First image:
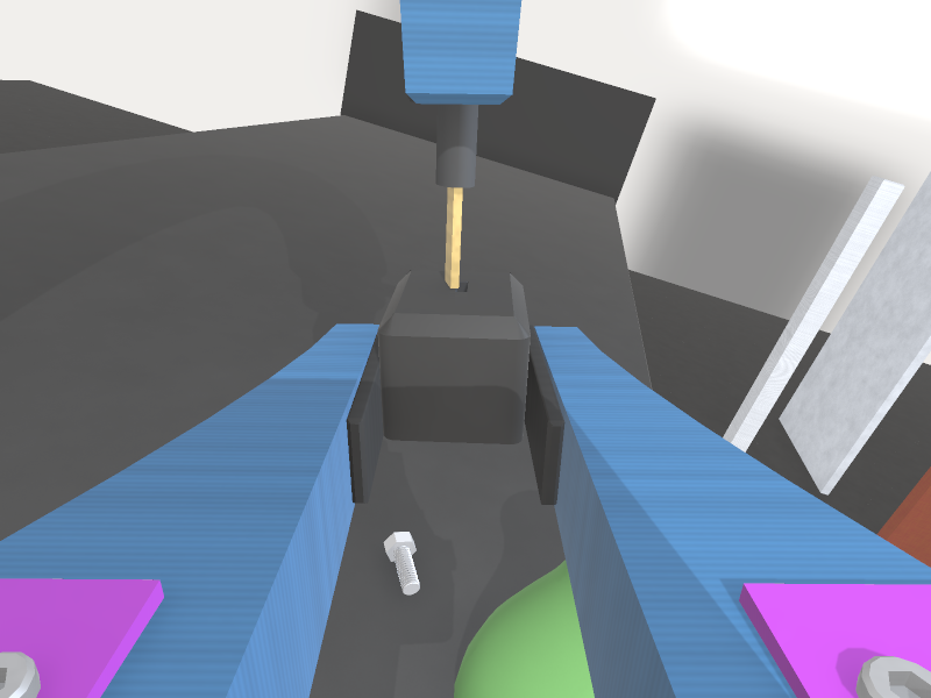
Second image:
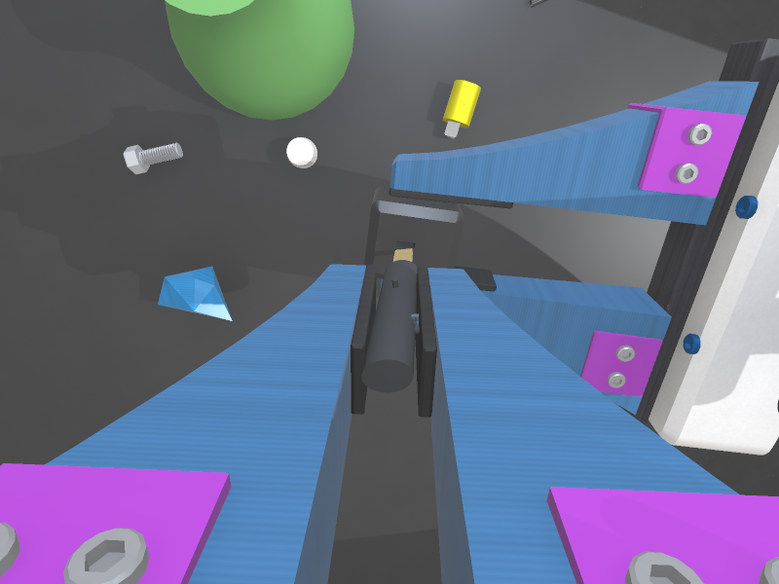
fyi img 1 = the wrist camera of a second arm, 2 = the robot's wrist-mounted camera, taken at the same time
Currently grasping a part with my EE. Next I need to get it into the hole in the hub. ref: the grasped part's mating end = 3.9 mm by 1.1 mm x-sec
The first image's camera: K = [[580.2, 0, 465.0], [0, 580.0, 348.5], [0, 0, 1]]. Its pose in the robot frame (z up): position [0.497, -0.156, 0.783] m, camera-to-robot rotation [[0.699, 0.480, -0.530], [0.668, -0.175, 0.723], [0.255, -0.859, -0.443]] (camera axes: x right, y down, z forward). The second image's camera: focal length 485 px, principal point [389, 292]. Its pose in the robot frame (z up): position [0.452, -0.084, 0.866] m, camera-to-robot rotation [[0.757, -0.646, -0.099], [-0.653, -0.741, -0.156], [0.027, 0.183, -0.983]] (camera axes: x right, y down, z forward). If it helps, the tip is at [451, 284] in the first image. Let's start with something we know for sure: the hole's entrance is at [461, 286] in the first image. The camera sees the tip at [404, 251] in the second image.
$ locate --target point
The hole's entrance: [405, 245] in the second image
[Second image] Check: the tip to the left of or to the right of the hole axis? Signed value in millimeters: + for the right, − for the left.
0

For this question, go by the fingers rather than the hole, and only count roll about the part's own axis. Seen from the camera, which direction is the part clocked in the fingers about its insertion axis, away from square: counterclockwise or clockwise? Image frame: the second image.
counterclockwise

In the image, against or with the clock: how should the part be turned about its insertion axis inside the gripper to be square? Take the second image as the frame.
with the clock

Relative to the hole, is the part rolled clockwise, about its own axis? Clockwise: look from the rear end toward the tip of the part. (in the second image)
no

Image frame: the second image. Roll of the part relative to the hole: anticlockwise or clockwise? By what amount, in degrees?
15.3° anticlockwise

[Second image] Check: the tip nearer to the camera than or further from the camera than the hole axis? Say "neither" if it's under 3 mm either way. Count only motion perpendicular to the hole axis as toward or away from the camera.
neither

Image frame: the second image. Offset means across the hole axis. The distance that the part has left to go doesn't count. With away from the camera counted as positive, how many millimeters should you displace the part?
-1 mm

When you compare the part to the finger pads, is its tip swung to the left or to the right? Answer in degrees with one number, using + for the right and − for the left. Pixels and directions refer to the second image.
2.4

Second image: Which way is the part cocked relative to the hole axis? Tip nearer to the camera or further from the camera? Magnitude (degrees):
1.8° further

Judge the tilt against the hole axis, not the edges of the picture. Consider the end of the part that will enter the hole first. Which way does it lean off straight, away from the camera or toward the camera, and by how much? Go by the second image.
Away from the camera, 1.8°

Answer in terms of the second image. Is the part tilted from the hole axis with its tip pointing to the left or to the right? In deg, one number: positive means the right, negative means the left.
2.3

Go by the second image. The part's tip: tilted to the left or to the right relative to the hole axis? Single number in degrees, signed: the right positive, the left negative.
2.3
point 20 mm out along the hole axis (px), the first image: [463, 133]
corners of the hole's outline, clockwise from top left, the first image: [457, 281], [467, 281], [466, 291], [455, 291]
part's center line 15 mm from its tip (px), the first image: [455, 172]
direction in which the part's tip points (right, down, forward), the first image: [-0.04, 0.92, 0.39]
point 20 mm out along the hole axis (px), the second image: [405, 278]
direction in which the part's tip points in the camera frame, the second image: [0.07, -0.38, 0.92]
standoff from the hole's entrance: 0 mm
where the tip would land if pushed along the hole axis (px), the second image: [404, 251]
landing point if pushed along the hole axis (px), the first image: [451, 286]
